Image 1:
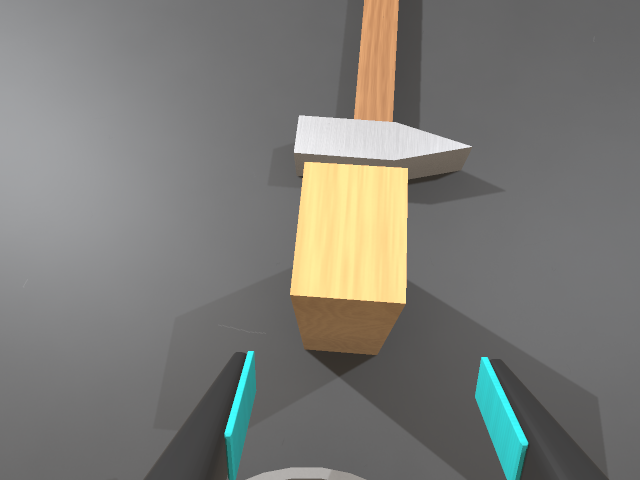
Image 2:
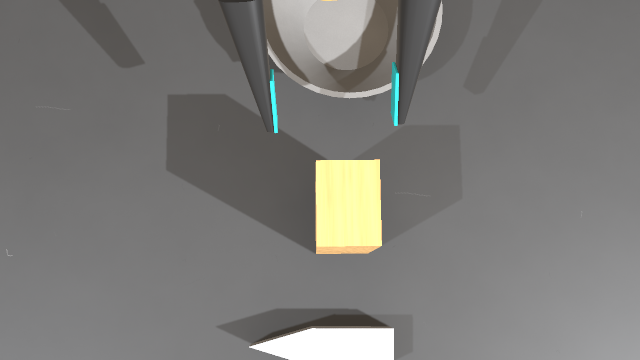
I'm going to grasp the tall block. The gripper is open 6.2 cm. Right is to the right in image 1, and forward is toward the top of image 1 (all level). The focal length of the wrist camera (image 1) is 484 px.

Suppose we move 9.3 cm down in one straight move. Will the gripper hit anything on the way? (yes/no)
yes

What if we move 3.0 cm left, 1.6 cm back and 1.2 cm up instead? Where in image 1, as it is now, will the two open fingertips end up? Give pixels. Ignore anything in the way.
(125, 428) and (377, 436)

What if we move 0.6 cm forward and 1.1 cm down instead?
(261, 356) and (465, 361)

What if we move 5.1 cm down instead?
(274, 388) and (439, 393)
